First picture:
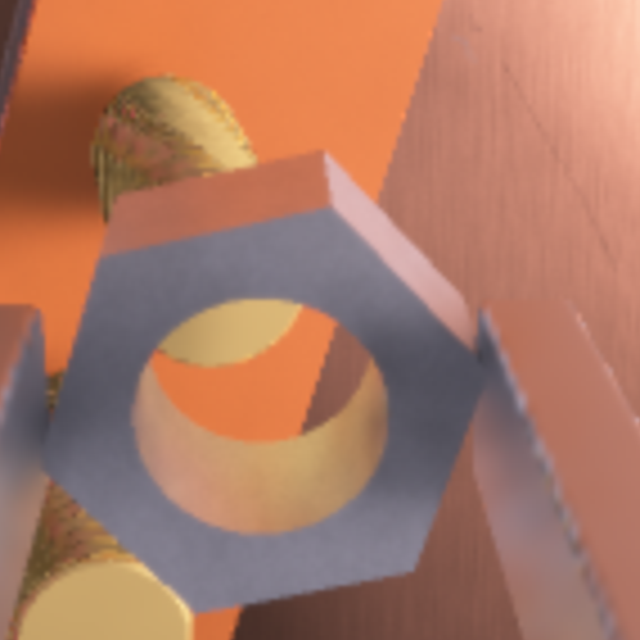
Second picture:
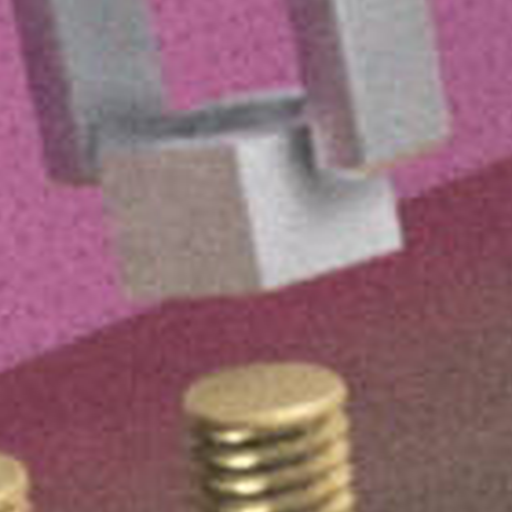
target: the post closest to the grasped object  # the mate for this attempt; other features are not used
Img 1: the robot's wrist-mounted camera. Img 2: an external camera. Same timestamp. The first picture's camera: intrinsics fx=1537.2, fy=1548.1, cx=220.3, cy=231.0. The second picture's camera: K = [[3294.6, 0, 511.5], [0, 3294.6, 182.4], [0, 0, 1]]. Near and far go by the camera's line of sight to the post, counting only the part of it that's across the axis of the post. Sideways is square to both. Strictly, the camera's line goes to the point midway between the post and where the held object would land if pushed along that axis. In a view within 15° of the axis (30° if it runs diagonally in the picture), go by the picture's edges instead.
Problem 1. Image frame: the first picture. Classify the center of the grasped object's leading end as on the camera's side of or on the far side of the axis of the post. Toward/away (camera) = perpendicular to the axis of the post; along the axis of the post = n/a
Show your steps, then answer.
The first picture: leading end at (259,339), post at (215,279)
The second picture: leading end at (263,259), post at (262,388)
Let g be the gap along the axis, d the offset away from the first picture's camera, and s the offset to the right in the first picture
s ≈ 2.2 mm
In the first picture it looks 7.7 mm out along the axis: 0.35 g + 0.94 d - 0.02 s = 7.7
In the second picture it looks 17.9 mm out along the axis: 0.94 g - 0.3 d - 0.13 s = 17.9
Solving: g = 19.6 mm, d = 0.9 mm
Final answer: Far side
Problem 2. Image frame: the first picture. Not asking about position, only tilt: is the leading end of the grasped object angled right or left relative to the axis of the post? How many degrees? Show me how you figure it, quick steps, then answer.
Leading end at (259,339)
20 mm back along its center line: (260,417)
If it were straight, that would be at (291,415)
The difference has a component of 28.9 px left
At about 10.42 px/mm, that's 28.9 / 10.42 = 2.8 mm
Its tail end leans asin(2.8 / 20) = 8° that way, so its leading end points right
Final answer: Right, 8°
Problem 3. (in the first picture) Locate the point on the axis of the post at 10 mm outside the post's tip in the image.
(226,308)
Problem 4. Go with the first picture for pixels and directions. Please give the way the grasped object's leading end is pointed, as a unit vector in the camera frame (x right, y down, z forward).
[0.02, -0.31, 0.95]
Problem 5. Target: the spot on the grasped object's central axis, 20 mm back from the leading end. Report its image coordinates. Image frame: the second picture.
(236,120)
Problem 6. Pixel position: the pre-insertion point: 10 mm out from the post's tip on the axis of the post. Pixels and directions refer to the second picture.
(256,321)
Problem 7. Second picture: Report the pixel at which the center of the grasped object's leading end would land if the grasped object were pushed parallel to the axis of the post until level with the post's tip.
(274,391)
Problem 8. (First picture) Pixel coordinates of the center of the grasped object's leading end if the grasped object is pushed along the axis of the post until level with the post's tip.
(235,279)
